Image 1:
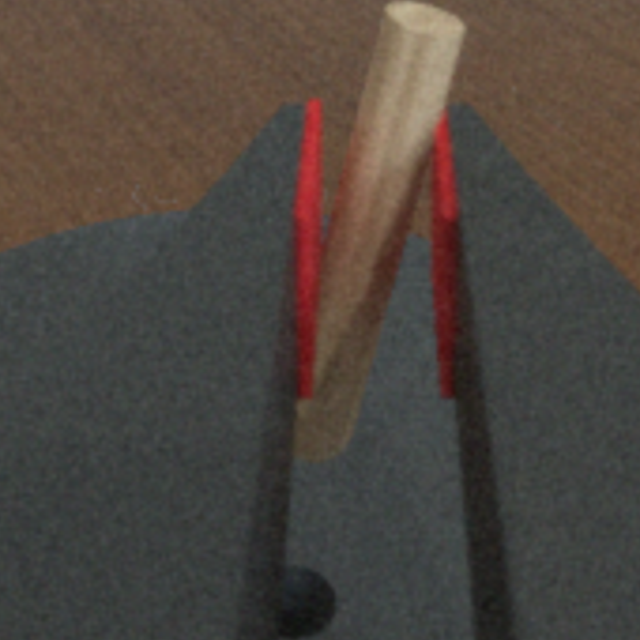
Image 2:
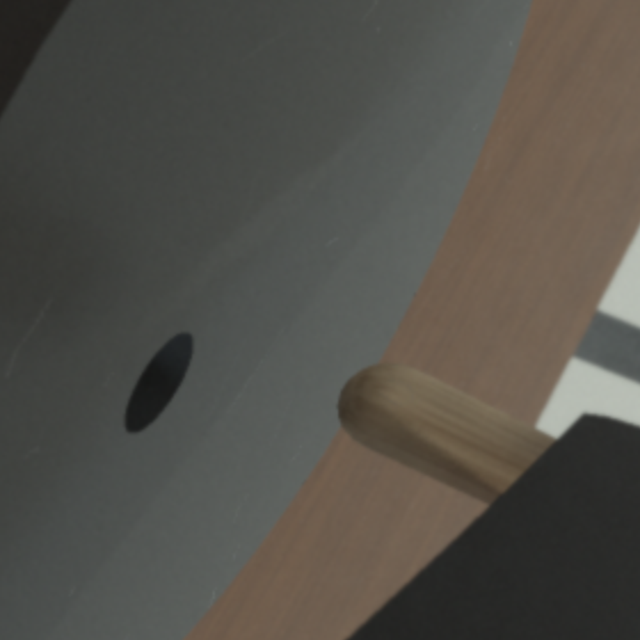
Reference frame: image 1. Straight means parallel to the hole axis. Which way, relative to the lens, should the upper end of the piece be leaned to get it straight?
Toward the lens
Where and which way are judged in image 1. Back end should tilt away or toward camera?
toward
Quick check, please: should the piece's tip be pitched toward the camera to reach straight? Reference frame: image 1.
No
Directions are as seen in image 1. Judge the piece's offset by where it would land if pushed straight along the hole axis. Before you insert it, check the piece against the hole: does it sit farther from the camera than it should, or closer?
Farther
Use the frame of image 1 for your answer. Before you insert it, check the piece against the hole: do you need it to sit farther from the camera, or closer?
Closer
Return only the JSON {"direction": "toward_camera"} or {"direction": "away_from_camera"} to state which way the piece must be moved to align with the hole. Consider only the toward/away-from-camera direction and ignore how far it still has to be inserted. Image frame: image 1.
{"direction": "toward_camera"}
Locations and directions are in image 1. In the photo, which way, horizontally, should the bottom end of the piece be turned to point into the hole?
Right
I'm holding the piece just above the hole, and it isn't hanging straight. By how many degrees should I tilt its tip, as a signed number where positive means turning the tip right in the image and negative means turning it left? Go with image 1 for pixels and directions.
8°
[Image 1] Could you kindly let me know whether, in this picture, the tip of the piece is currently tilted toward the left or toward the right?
The tip is tilted toward the left.
